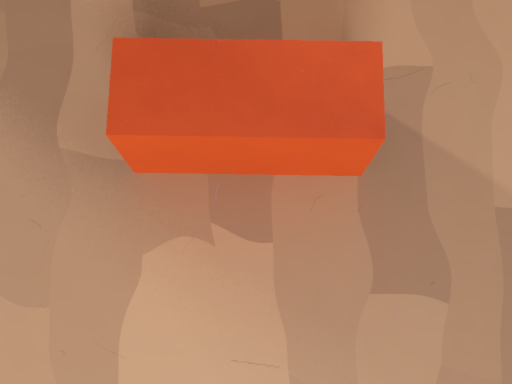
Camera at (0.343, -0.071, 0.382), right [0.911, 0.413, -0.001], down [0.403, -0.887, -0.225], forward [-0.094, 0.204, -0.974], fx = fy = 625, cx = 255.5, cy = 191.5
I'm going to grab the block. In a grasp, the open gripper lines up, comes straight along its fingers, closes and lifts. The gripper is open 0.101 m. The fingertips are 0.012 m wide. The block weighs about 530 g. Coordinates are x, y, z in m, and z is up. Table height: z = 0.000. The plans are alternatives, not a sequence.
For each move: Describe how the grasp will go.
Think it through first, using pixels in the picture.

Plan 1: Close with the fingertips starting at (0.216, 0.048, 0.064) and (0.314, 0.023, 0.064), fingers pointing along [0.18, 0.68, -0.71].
Open fingertips: (138, 37) and (280, 148)
Their height above the table: 0.064 m
Way in: a finger hits the block at (112, 49).
Answer: A finger hits the block on the way in.

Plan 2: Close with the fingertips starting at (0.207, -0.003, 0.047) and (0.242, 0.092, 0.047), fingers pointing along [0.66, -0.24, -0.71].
Open fingertips: (87, 121) and (214, 5)
Their height above the table: 0.047 m
Way in: clear.
The fingers overlap it by 0.022 m from their tips.
They meet a corner or a slope.
That's too steep for friction to hold.
Answer: It slips out as the fingers close.

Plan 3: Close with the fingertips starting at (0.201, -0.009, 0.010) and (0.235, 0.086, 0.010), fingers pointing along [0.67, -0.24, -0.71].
Open fingertips: (89, 146) and (205, 39)
Their height above the table: 0.010 m
Way in: clear.
The fingers overlap it by 0.016 m from their tips.
They meet a corner or a slope.
That's too steep for friction to hold.
Answer: It slips out as the fingers close.
